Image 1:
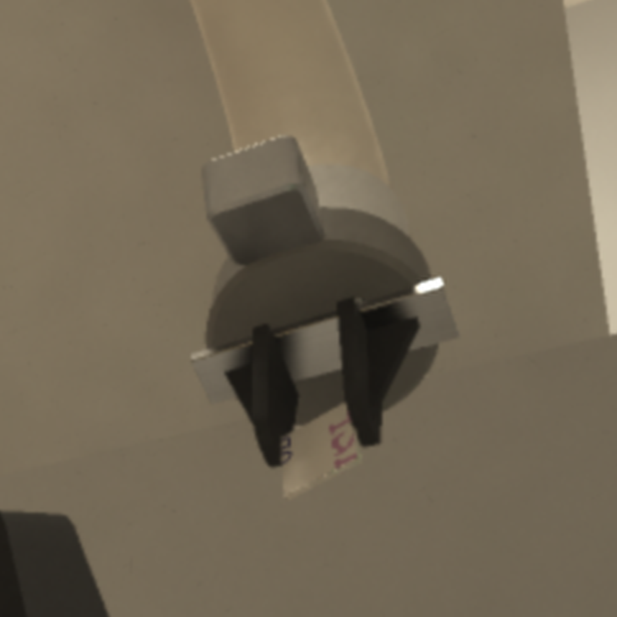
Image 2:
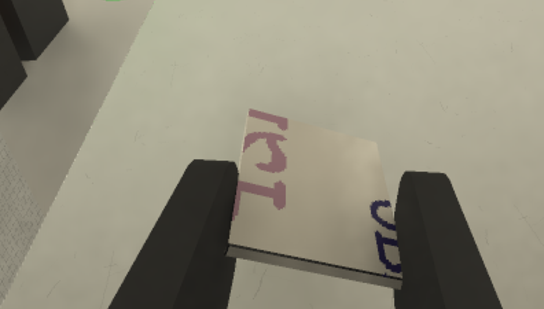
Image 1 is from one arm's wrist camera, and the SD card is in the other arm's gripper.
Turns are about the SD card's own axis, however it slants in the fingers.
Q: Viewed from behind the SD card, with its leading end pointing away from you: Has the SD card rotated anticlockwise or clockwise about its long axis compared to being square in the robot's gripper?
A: clockwise
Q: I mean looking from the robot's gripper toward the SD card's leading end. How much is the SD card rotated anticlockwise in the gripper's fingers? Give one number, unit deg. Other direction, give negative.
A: -17
